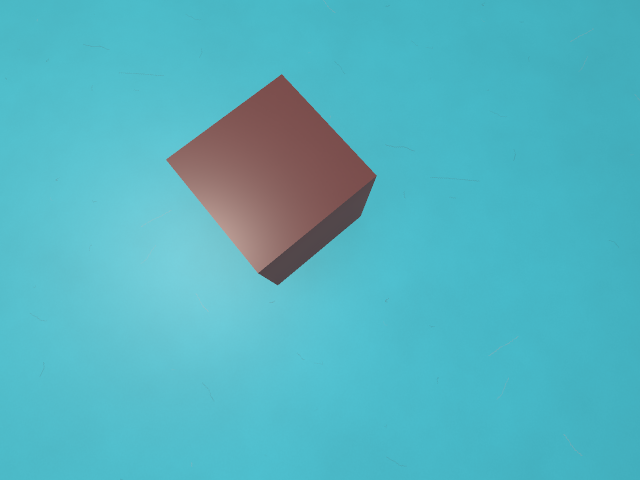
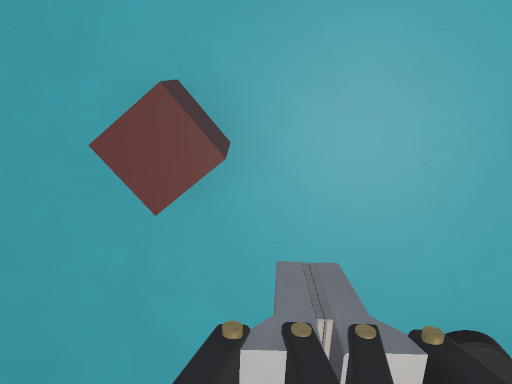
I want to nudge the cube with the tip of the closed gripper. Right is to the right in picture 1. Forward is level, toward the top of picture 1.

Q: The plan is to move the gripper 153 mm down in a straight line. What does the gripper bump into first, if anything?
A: Nothing
